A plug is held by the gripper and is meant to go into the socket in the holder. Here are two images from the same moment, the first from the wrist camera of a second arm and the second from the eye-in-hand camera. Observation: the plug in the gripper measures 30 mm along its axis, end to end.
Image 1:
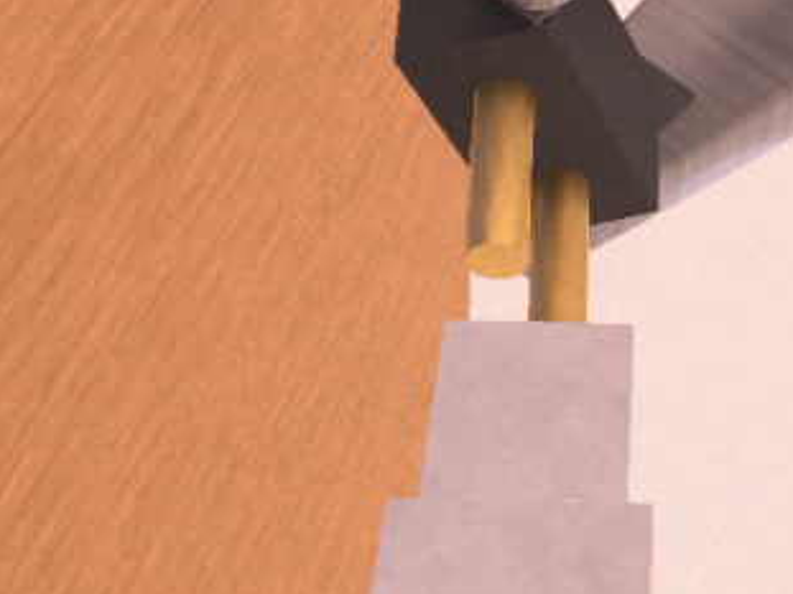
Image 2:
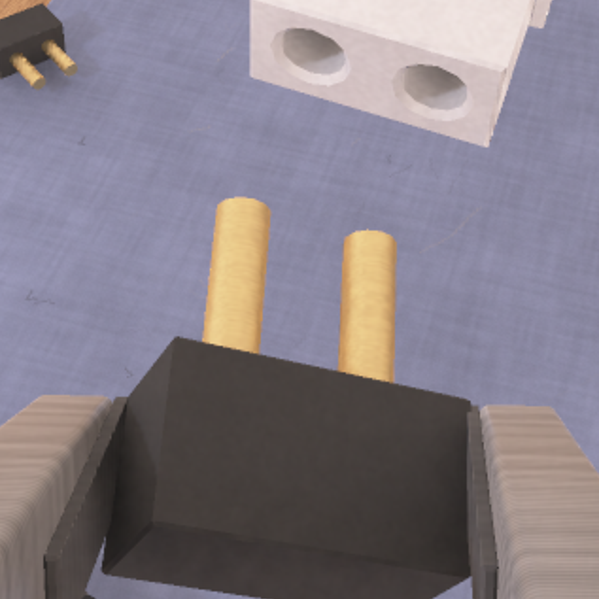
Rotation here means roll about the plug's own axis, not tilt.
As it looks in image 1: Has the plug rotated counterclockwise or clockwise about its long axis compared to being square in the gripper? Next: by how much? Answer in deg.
counterclockwise, 25°
